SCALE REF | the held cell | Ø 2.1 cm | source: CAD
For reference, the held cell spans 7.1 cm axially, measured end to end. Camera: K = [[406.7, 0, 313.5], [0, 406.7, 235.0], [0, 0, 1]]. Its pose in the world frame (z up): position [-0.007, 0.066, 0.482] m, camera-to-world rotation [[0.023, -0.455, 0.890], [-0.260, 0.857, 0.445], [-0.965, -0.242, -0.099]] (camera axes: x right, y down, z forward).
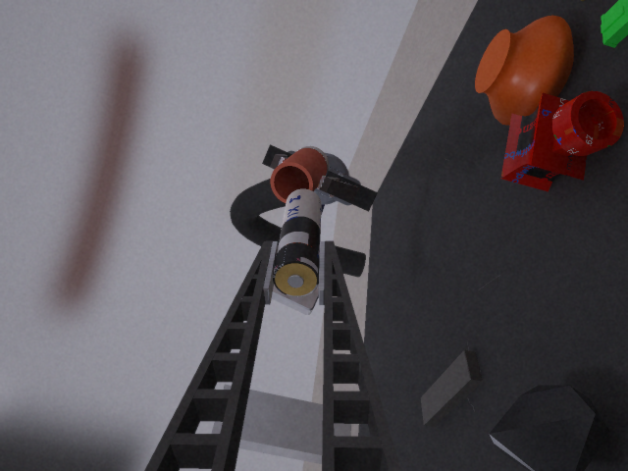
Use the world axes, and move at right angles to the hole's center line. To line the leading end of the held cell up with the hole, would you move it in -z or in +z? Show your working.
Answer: Move right ≈ -8.6 mm, along [-0.21, -0.27, -0.94]
Move down in the image ≈ -10.9 mm, along [-0.06, 0.96, -0.26]
z: -8.6 × -0.94 + -10.9 × -0.26 = 10.9 mm
Answer: +z
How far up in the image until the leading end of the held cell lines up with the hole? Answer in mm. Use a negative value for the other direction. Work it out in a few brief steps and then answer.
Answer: Tip at (303, 204), hole at (291, 183)
Gap along the axis ≈ 4.1 mm
Pushed straight in, it lands at (305, 202)
Its miss has a component of 17.3 px down in the image
Scale that way ≈ 1.6 px/mm
Offset = 17.3 / 1.6 = 10.8 mm
Answer: 10.8
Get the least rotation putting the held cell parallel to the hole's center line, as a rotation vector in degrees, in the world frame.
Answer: [1, 14, 6]
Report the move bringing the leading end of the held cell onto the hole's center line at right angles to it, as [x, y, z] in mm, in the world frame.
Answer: [2.4, -8.2, 10.9]
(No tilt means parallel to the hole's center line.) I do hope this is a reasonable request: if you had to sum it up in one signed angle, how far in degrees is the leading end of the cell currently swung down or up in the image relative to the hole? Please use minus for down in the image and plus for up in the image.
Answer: +10°
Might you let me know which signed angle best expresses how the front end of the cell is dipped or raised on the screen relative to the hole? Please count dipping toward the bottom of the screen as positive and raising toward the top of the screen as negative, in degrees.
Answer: -10°
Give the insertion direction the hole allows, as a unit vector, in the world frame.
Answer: [0.98, 0.00, -0.22]
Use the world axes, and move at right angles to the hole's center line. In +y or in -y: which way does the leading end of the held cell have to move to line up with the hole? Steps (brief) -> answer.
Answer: Move right ≈ -8.6 mm, along [-0.21, -0.27, -0.94]
Move down in the image ≈ -10.9 mm, along [-0.06, 0.96, -0.26]
y: -8.6 × -0.27 + -10.9 × 0.96 = -8.1 mm
Answer: -y
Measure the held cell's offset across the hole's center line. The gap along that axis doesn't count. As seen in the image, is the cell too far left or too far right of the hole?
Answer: Too far right
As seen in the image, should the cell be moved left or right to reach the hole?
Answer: Left
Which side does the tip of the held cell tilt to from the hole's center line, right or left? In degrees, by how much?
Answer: Left, 12 degrees
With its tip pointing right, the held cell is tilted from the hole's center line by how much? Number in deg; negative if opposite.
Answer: -12
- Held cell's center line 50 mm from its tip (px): (298, 254)
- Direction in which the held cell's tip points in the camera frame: [0.03, -0.55, 0.83]
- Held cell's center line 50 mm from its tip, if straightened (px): (277, 237)
